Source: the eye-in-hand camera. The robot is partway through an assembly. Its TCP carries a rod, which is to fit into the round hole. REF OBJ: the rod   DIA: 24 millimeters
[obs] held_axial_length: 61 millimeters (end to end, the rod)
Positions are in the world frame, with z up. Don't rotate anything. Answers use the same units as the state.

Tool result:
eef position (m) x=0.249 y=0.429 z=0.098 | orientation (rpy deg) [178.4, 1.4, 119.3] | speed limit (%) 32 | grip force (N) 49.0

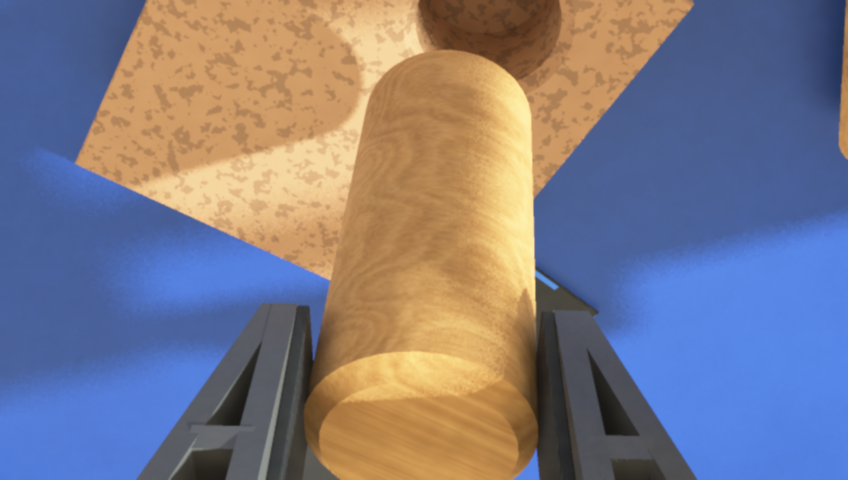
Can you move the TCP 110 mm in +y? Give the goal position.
x=0.249 y=0.539 z=0.098

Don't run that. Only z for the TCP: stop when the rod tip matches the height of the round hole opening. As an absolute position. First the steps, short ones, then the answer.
Now at x=0.249 y=0.429 z=0.098
Move by x=0.000 y=0.000 z=-0.024
x: 0.249 + 0.000 = 0.249
y: 0.429 + 0.000 = 0.429
z: 0.098 - 0.024 = 0.074
So: x=0.249 y=0.429 z=0.074

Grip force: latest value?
49.0 N
